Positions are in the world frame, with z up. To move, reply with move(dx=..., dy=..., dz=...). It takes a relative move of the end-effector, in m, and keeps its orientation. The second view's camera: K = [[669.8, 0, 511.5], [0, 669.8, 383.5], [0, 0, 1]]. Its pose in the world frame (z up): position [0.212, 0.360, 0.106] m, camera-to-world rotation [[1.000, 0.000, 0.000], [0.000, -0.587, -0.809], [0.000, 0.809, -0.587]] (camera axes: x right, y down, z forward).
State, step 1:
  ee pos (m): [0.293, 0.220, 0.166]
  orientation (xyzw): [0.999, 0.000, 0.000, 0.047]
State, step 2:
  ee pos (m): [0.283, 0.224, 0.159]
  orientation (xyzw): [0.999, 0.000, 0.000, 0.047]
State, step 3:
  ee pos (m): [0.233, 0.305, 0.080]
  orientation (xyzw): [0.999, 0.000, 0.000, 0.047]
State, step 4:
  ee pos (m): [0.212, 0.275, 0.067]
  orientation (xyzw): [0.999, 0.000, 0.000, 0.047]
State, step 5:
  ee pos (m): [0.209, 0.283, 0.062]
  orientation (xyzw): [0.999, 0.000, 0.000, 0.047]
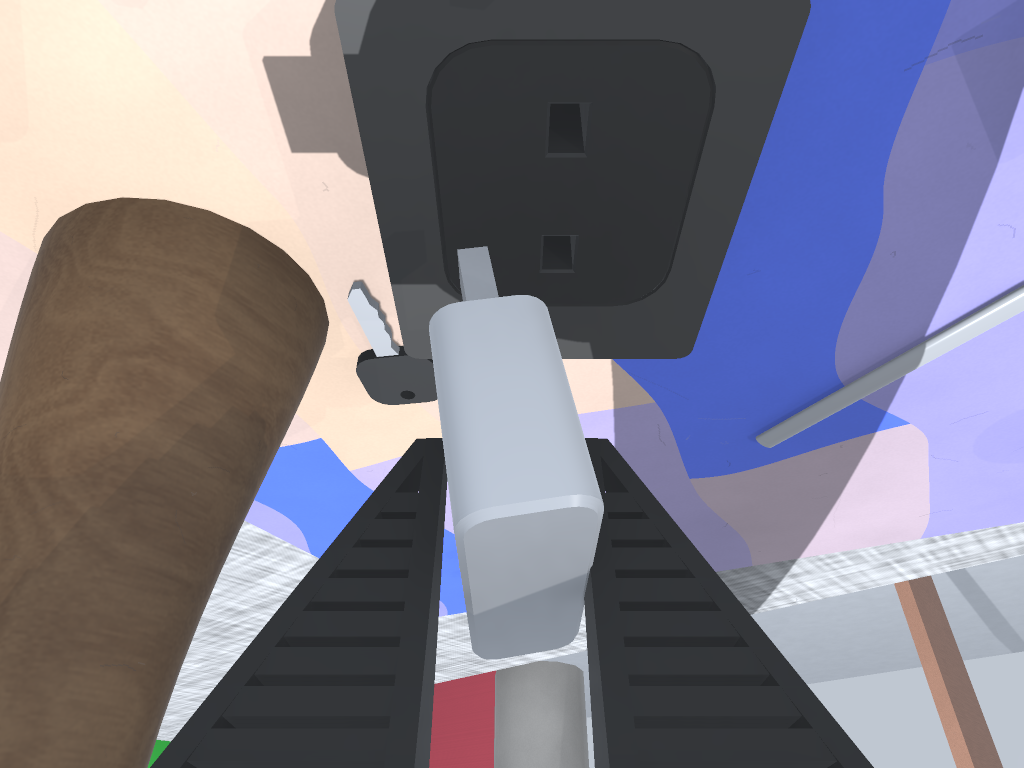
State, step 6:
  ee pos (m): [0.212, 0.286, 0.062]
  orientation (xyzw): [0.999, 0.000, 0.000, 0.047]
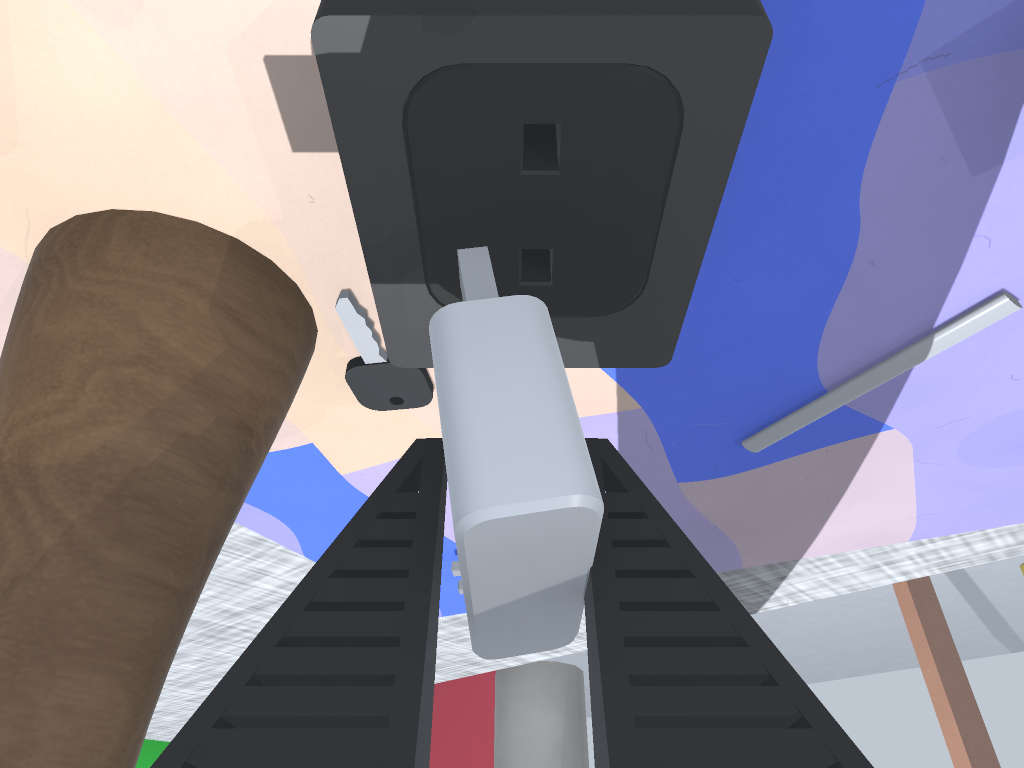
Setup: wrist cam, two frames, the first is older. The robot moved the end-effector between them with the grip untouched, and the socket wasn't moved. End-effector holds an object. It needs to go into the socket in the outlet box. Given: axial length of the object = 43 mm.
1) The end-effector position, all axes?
[0.212, 0.286, 0.062]
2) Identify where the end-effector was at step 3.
[0.233, 0.305, 0.080]
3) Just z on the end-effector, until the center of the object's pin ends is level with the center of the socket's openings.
move(dx=0.000, dy=0.000, dz=-0.013)
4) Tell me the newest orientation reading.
[0.999, 0.000, 0.000, 0.047]
